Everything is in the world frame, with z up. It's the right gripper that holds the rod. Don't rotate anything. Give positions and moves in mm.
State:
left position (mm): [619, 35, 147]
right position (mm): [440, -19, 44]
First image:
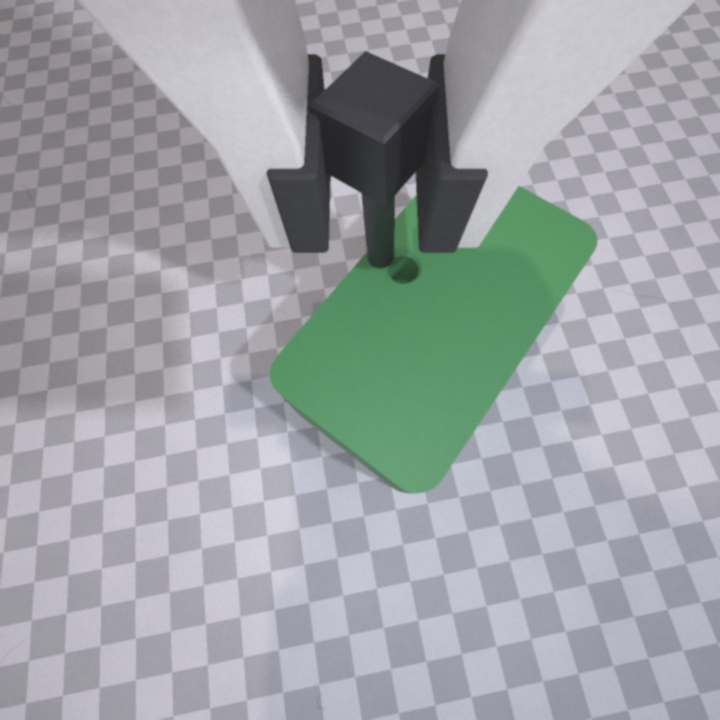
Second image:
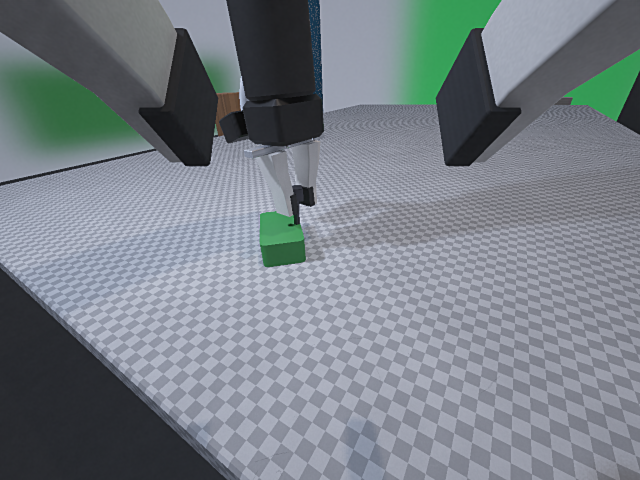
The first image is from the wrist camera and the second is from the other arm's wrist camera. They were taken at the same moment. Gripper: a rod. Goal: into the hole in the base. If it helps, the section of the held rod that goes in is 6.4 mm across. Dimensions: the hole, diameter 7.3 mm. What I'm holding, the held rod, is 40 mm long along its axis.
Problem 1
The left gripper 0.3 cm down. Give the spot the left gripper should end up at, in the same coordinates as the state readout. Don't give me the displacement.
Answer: [619, 35, 144]
